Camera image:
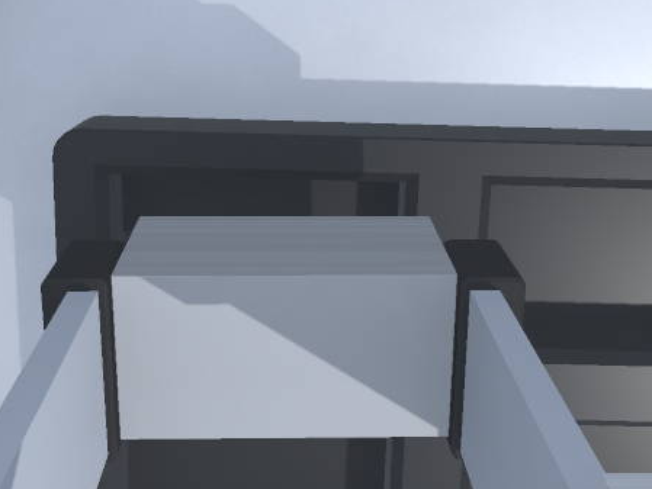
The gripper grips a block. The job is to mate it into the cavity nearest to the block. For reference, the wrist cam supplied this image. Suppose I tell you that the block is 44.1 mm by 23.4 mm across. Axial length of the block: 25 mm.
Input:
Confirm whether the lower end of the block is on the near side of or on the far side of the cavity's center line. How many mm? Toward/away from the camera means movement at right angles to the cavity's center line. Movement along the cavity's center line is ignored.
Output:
near side, 2 mm
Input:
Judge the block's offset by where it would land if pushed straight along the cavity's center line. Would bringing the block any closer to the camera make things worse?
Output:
Yes
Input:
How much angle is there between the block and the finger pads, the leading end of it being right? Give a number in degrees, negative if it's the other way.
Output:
0
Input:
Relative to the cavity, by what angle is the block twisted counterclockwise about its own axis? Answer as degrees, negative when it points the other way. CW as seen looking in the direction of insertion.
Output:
1
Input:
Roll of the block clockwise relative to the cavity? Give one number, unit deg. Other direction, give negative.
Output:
-1
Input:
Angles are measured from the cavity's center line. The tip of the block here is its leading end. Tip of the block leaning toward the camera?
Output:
Yes
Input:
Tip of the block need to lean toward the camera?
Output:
No
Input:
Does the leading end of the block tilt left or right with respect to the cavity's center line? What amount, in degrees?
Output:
left, 2 degrees
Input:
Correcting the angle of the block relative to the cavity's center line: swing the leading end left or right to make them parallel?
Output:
right
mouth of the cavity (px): [255, 265]
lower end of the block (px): [285, 287]
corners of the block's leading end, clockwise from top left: [140, 216], [428, 215], [422, 354], [146, 356]
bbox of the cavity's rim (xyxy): [106, 176, 406, 349]
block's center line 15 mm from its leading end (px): [285, 326]
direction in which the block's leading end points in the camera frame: [-0.03, -0.29, 0.96]
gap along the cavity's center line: 14 mm
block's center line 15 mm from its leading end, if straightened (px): [281, 321]
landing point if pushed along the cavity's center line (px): [287, 261]
